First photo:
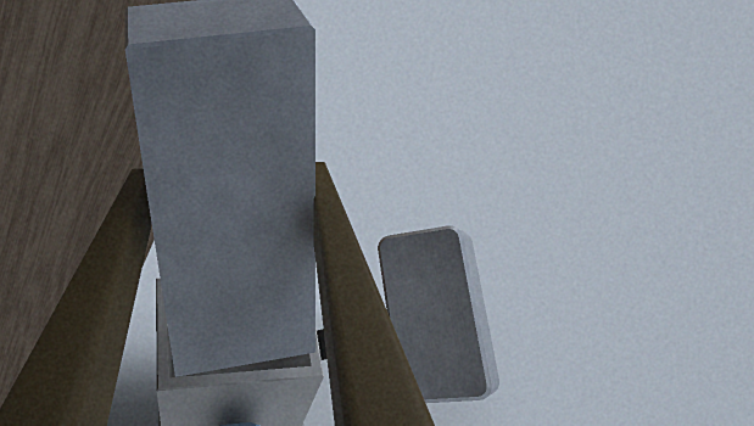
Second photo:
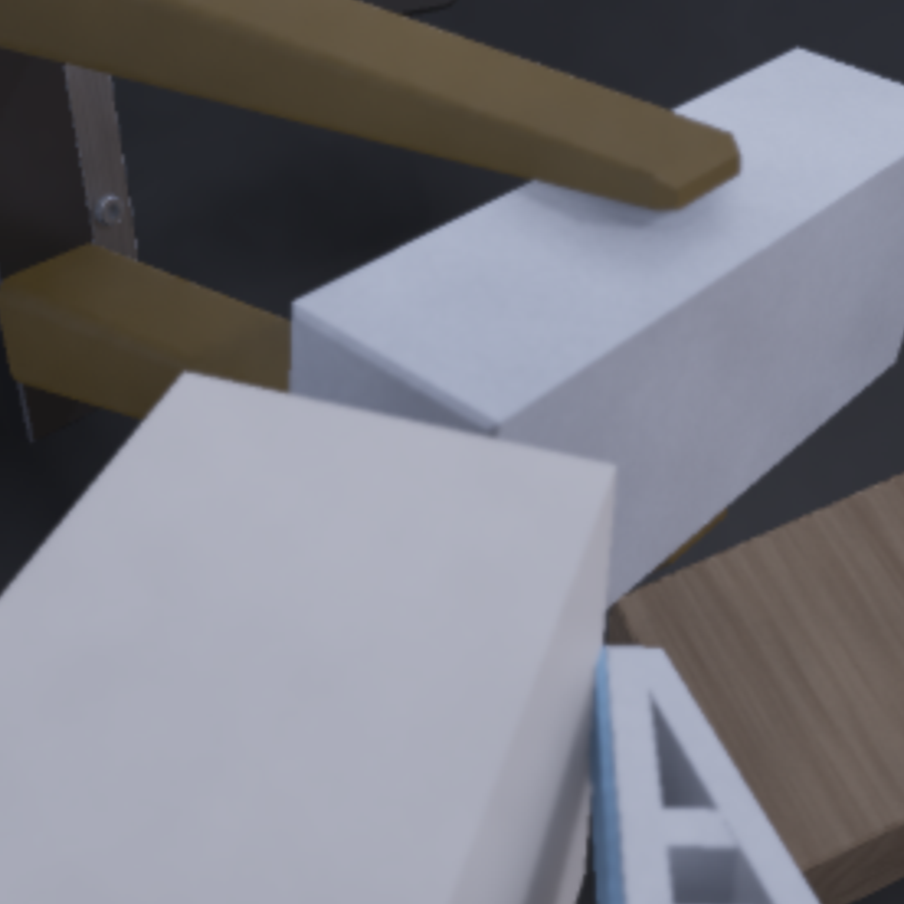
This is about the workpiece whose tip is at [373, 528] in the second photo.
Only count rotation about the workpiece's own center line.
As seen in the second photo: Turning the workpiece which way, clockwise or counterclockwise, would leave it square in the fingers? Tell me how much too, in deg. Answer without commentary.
10° counterclockwise
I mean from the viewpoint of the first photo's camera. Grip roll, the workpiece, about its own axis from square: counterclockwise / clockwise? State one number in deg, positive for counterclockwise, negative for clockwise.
10
